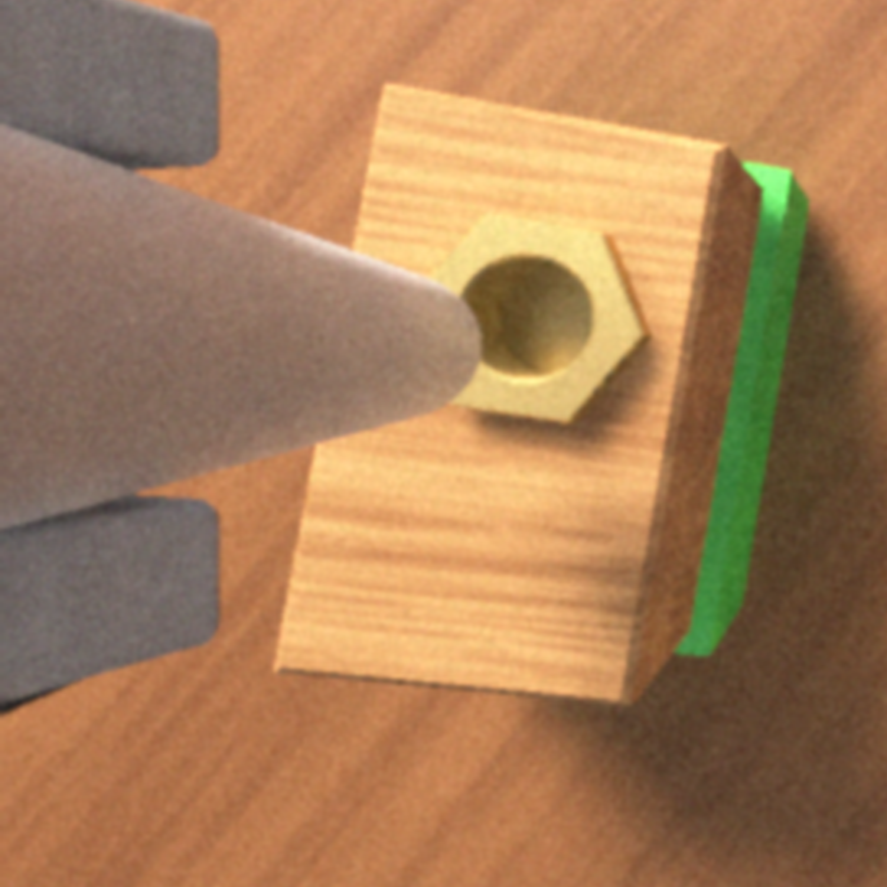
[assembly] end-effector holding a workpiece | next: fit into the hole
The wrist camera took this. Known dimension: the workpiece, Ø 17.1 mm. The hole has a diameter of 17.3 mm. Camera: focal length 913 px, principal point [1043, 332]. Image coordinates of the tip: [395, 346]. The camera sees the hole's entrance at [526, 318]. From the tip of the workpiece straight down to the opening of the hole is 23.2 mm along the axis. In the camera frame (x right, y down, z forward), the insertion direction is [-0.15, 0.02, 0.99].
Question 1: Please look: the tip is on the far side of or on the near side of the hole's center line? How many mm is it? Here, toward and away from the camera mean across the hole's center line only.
4.9 mm to the far side

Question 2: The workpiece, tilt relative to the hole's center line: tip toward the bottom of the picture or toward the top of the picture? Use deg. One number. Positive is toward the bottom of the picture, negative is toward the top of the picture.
1

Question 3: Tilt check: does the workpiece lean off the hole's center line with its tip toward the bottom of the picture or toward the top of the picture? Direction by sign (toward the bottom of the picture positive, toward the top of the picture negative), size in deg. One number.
1

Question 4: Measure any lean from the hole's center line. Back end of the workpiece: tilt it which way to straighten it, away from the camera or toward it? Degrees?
Away from the camera, 15°

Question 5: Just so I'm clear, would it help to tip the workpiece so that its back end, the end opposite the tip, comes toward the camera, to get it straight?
No

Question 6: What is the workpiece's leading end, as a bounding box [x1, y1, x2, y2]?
[304, 273, 481, 420]

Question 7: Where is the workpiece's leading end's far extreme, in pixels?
[304, 342]

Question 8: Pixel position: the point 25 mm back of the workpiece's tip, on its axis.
[327, 343]

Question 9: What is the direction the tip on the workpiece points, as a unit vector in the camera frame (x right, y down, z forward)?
[-0.40, 0.02, 0.92]

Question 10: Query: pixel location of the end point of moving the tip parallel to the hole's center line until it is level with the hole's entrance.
[487, 347]
